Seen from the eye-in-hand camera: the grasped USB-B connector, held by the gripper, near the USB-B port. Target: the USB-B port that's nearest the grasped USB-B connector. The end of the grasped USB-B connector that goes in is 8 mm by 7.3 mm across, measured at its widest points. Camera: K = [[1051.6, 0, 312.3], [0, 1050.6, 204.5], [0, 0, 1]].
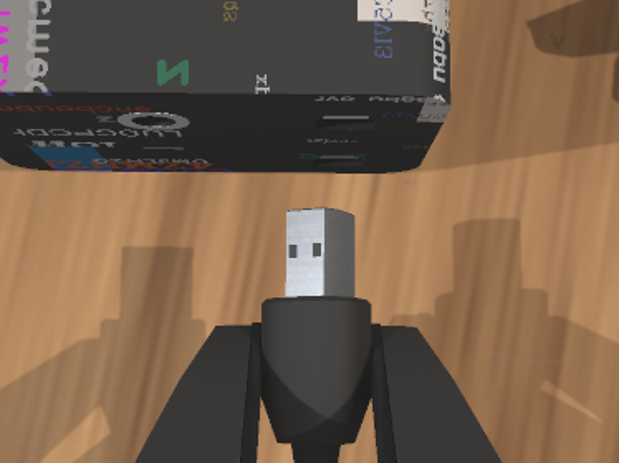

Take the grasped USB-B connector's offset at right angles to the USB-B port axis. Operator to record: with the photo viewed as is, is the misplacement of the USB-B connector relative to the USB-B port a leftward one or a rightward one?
Leftward
